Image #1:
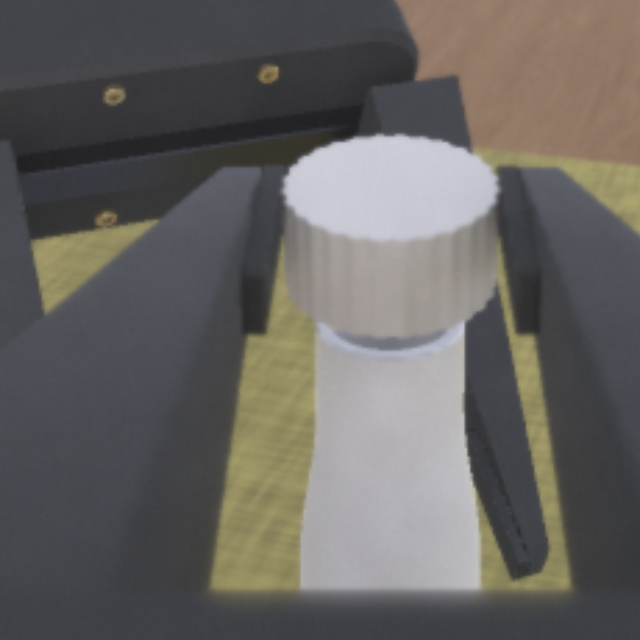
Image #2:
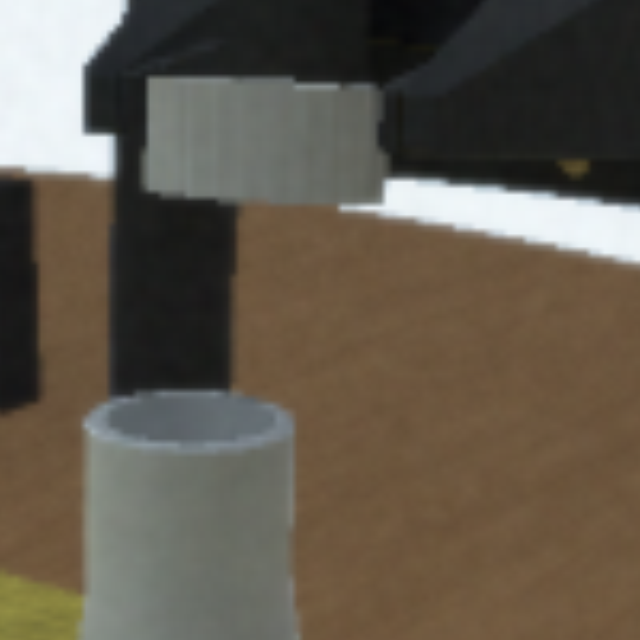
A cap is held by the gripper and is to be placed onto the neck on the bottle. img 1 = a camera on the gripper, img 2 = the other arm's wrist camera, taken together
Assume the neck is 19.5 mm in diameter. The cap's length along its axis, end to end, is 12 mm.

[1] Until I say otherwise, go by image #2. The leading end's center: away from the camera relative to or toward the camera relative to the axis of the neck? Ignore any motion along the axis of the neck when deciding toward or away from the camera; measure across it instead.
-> away
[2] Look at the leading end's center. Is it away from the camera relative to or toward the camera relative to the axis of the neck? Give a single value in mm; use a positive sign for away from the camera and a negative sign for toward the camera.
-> 22.7
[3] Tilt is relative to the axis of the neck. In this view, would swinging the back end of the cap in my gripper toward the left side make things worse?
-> No
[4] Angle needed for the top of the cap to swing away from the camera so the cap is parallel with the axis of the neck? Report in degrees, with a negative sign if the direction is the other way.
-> -6
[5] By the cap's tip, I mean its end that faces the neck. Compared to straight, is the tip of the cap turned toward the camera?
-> Yes
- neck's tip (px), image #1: (390, 320)
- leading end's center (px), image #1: (390, 277)
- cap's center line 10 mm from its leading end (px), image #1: (390, 199)
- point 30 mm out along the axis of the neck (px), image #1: (390, 103)
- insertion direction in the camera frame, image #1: [0.00, 0.96, 0.27]
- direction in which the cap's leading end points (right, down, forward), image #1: [0.00, 0.93, 0.37]
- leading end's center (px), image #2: (264, 193)
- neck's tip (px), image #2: (190, 417)
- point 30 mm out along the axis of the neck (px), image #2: (190, 105)
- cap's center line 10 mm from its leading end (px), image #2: (269, 99)
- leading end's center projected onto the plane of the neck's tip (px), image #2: (262, 356)
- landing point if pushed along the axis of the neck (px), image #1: (391, 417)
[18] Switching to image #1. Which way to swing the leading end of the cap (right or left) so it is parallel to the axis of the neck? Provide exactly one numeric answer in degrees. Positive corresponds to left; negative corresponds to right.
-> 0
